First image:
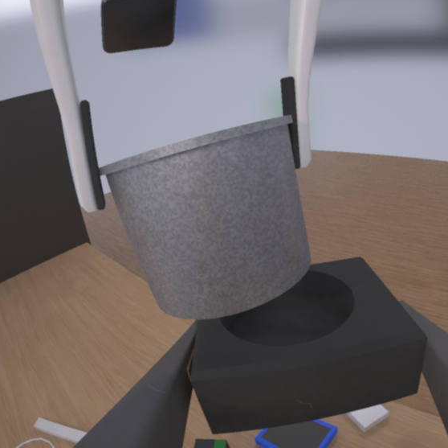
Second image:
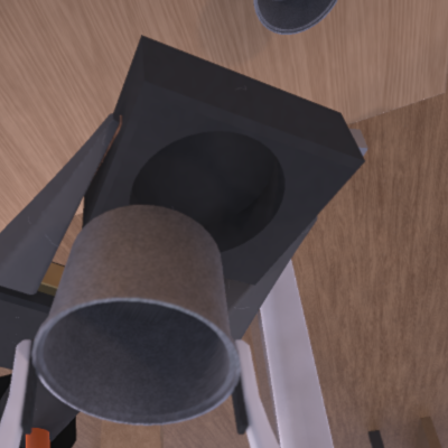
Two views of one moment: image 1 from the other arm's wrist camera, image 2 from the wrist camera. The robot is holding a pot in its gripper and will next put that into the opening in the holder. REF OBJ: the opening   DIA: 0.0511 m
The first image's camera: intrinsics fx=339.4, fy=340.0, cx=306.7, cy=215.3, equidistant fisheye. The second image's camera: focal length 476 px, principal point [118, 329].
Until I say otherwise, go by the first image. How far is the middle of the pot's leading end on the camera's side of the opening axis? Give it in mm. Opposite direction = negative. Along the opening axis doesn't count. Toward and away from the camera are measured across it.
15.5

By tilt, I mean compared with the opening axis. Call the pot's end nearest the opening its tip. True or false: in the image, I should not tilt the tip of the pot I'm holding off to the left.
False

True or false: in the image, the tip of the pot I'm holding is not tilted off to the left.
True

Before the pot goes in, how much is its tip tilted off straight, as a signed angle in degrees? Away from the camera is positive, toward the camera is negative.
-3°
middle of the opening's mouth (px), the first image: [285, 301]
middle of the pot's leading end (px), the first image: [231, 273]
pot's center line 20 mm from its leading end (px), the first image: [212, 210]
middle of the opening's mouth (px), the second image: [205, 201]
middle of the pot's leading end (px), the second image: [144, 269]
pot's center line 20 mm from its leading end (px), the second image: [139, 314]
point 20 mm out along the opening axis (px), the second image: [212, 243]
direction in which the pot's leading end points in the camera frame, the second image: [0.10, -0.74, 0.66]
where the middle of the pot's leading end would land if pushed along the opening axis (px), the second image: [142, 222]
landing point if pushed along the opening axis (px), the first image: [243, 332]

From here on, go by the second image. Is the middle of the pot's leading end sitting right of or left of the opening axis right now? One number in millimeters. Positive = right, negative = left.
-22.0

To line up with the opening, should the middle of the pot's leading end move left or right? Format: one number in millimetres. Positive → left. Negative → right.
-22.0
